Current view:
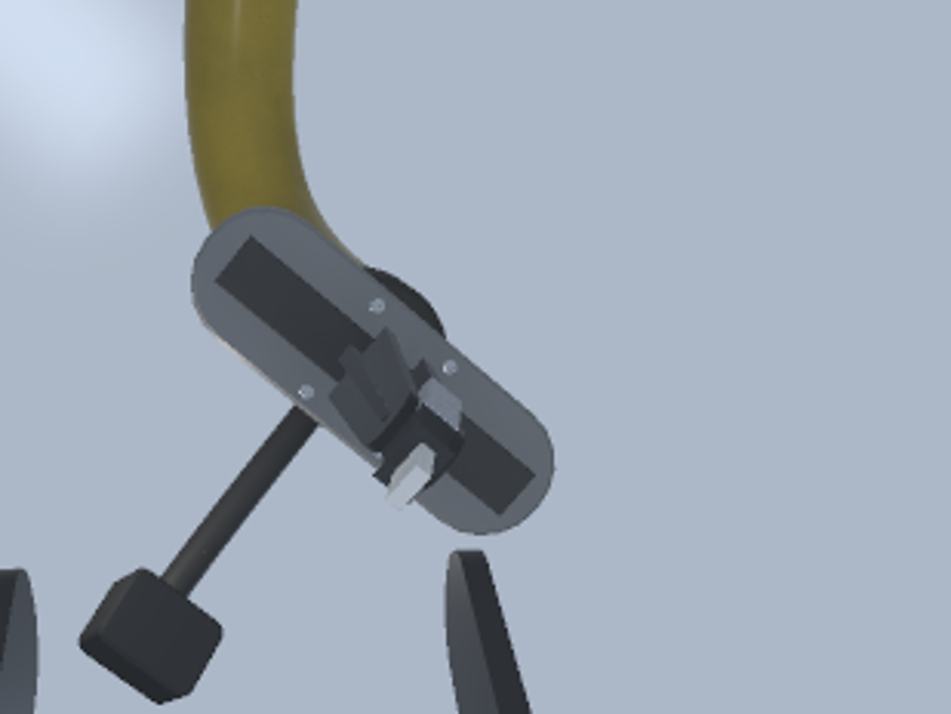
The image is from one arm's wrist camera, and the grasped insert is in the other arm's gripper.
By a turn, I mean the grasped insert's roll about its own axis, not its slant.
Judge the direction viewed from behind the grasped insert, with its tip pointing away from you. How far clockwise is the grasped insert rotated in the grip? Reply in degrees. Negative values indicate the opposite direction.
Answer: 1
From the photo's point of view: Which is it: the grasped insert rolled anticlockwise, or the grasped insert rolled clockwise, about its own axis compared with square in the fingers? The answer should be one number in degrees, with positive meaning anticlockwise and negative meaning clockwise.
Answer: 1
